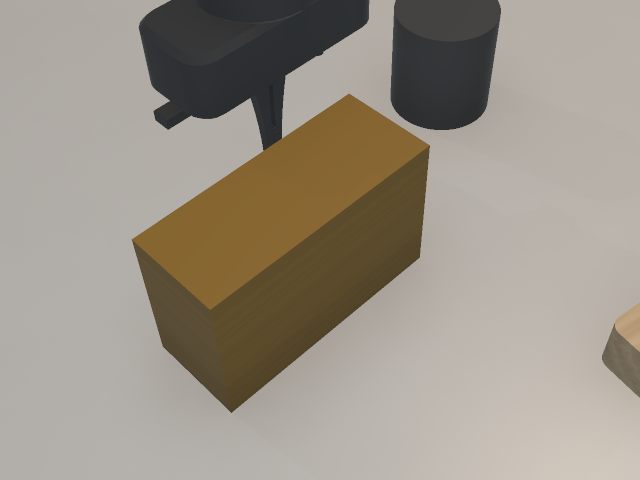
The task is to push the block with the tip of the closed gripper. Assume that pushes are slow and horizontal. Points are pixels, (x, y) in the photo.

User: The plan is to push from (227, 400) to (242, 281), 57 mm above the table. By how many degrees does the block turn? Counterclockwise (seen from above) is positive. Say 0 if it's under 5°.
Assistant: -9
